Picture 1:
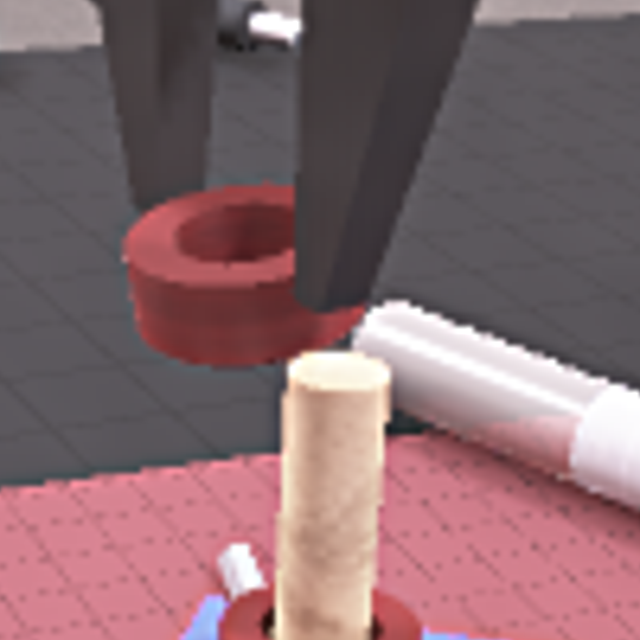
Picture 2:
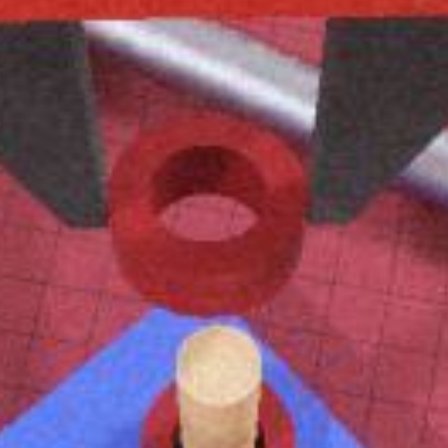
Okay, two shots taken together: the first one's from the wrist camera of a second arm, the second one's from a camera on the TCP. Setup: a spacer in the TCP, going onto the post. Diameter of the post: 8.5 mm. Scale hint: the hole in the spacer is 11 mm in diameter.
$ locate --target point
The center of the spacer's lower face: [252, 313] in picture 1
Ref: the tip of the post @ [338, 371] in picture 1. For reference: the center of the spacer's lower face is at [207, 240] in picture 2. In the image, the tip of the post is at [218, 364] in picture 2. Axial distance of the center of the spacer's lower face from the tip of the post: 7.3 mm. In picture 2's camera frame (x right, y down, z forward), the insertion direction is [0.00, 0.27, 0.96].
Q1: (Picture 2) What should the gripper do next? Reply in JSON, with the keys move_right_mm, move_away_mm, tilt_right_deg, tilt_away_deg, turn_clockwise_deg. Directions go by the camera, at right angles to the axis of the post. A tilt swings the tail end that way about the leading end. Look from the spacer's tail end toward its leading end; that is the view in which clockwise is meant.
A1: {"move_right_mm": 1.0, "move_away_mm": -9.9, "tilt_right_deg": -1, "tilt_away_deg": -11, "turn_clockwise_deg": 0}
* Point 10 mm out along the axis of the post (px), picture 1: [346, 258]
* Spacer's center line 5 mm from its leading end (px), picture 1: [244, 256]
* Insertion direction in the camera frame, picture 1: [-0.10, 0.87, 0.48]
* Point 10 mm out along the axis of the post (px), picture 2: [218, 325]
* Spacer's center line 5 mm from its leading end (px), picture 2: [207, 206]
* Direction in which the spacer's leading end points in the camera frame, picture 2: [-0.01, 0.44, 0.90]
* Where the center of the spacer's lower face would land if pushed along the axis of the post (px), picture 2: [208, 273]
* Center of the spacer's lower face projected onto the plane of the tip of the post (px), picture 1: [248, 398]

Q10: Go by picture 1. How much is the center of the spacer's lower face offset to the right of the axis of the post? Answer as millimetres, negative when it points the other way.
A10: -7.3

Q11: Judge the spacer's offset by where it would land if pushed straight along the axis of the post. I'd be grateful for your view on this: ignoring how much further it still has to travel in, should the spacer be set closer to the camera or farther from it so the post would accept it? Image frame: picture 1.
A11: farther
